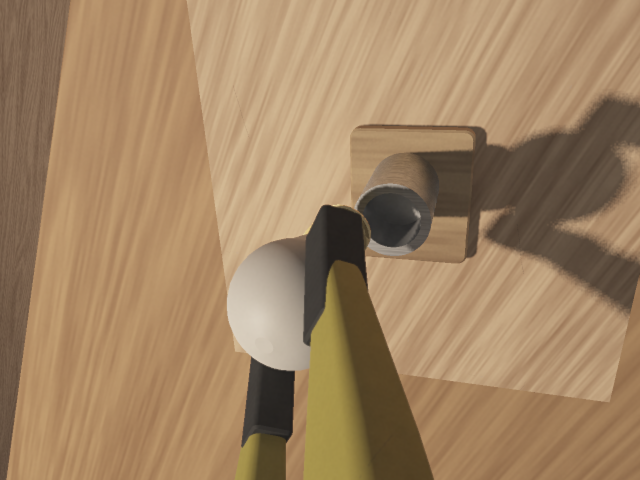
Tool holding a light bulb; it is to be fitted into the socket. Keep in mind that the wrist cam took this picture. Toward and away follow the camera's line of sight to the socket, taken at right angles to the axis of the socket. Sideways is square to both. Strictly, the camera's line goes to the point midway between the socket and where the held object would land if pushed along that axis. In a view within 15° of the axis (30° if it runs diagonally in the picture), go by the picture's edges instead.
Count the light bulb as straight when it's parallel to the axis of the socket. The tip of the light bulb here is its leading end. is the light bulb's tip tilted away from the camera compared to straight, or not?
no
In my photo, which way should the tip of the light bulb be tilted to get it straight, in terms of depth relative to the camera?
Away from the camera
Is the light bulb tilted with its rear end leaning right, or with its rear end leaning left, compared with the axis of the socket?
left
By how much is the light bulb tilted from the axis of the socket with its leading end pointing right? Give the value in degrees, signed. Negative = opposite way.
4.0
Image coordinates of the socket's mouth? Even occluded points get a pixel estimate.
(391, 220)
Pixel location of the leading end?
(344, 229)
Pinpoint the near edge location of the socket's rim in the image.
(403, 196)
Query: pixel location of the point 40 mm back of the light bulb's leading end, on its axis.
(269, 336)
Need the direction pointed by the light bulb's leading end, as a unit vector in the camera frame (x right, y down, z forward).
[0.37, -0.50, 0.79]
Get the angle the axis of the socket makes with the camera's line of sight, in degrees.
24.9 deg
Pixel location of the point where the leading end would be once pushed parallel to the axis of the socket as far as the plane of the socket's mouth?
(353, 212)
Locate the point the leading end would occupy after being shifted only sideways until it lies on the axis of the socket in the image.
(384, 238)
